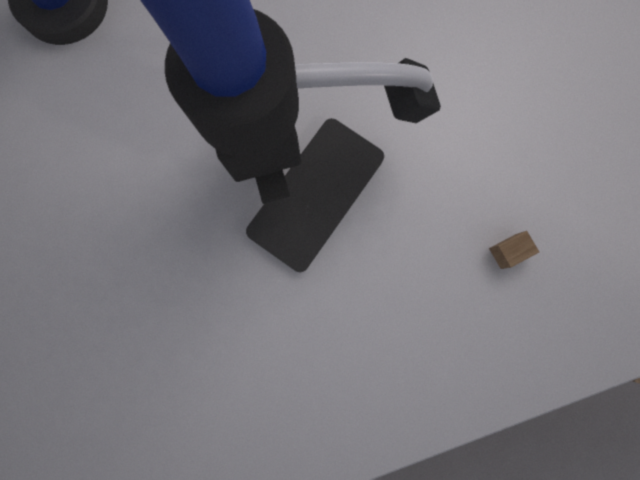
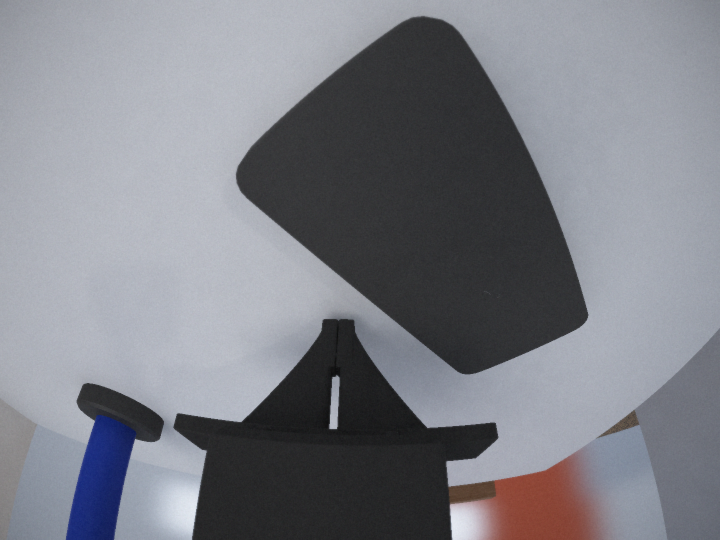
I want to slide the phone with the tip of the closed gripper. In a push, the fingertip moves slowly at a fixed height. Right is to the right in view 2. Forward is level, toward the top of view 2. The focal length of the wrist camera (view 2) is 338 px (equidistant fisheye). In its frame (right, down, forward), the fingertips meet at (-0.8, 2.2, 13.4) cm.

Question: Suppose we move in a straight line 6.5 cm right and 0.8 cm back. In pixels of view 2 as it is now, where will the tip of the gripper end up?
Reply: (489, 334)

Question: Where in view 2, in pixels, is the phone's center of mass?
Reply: (463, 260)

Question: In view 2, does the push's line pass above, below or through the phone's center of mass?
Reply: Below it

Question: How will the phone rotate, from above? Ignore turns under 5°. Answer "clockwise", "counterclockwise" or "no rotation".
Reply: counterclockwise

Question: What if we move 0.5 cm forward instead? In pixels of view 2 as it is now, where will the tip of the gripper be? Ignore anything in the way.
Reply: (338, 317)

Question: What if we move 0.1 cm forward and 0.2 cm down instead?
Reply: (339, 319)

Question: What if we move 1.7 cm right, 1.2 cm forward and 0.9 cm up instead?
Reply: (384, 326)
